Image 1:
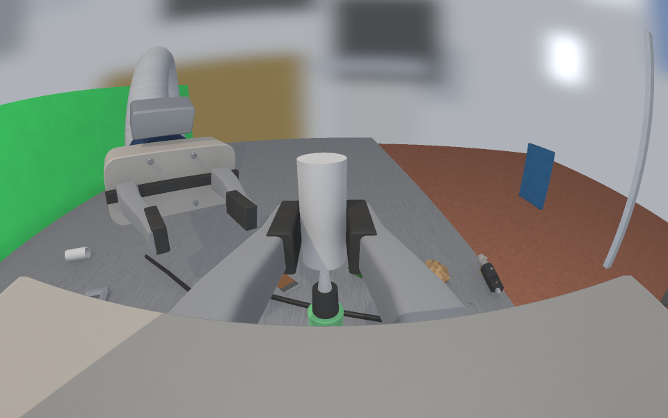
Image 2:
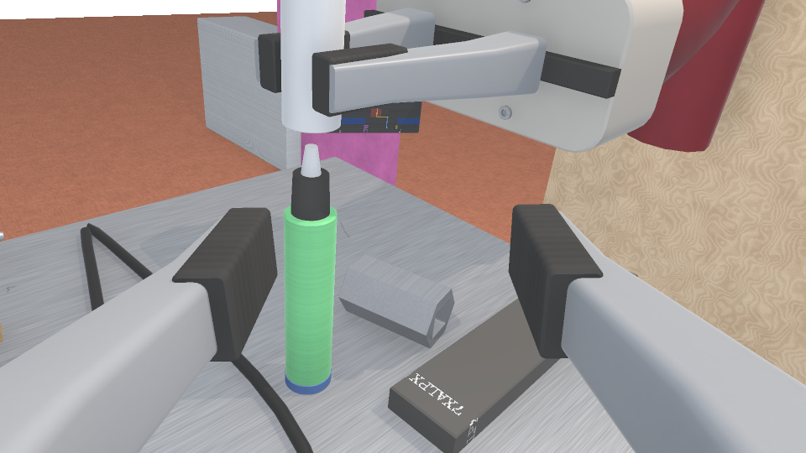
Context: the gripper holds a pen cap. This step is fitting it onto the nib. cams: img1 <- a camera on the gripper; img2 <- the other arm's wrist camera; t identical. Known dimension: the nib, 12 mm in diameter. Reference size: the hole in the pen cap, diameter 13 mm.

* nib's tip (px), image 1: (324, 272)
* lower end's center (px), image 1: (324, 258)
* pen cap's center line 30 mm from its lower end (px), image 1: (322, 185)
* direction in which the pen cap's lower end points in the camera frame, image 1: [0.02, 0.91, 0.41]
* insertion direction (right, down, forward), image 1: [0.02, 0.91, 0.41]
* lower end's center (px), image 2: (311, 123)
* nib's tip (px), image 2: (311, 146)
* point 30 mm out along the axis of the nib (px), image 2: (312, 38)
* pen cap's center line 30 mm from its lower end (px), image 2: (313, 12)
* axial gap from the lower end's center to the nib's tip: 6.6 mm
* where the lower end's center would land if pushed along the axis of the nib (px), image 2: (311, 145)
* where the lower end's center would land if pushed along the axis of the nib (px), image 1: (324, 272)
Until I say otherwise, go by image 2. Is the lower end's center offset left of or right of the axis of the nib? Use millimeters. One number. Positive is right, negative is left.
-0.1
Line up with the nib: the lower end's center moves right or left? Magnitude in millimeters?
right, 0.1 mm
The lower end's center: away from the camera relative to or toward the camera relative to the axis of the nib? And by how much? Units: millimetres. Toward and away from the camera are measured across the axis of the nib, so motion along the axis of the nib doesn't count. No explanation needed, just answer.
away, 0.1 mm
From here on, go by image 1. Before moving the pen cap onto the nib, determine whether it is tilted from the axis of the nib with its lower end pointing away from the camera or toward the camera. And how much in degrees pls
0°
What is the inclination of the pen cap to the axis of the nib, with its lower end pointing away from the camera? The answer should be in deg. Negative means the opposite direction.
0
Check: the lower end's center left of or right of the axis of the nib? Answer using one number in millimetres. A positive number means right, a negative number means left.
0.1
